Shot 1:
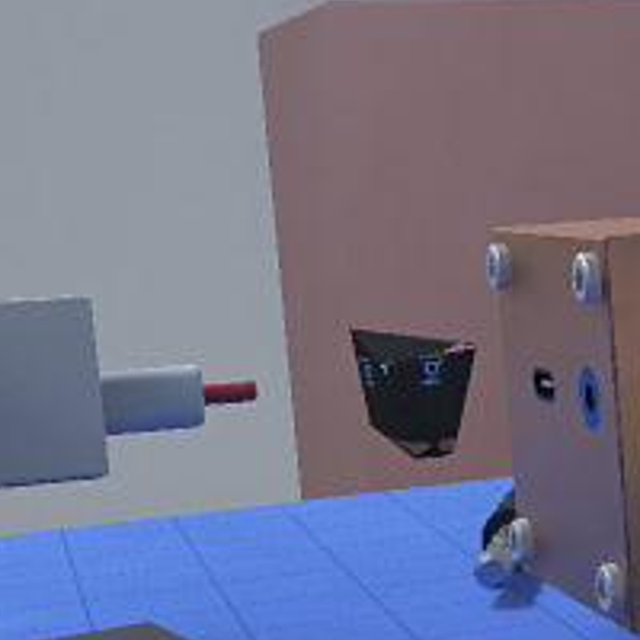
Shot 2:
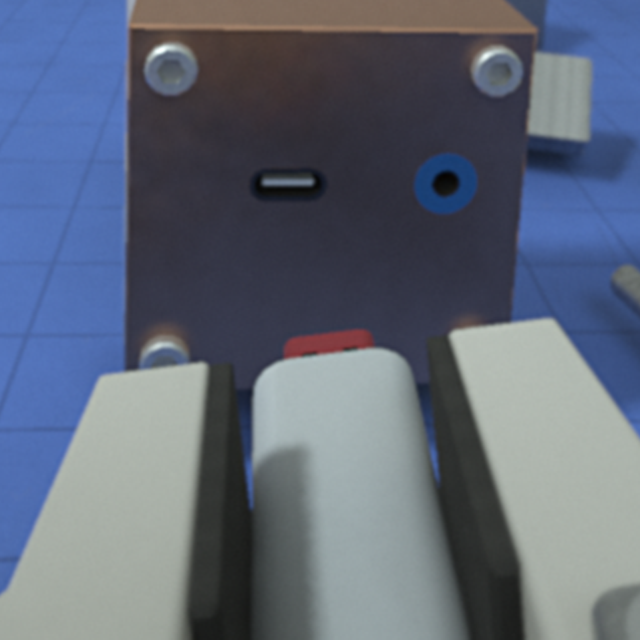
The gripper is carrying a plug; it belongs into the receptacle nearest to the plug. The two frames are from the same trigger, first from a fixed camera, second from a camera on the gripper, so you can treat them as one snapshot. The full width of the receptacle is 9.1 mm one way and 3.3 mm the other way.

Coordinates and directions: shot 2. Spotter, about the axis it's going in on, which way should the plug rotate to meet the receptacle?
Clockwise

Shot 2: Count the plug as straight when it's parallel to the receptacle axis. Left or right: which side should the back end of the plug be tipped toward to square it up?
Right

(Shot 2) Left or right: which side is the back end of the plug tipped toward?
Left

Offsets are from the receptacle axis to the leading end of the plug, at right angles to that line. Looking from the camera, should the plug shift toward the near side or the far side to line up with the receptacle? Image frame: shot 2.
Far side

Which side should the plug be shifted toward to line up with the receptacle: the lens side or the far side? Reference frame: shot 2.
the far side

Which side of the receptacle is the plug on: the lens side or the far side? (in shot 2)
the lens side

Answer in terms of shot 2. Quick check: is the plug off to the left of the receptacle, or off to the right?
It's off to the right.

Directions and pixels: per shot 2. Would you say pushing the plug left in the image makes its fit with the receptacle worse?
No

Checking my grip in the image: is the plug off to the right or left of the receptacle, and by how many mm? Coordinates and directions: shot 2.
Right, 1.1 mm
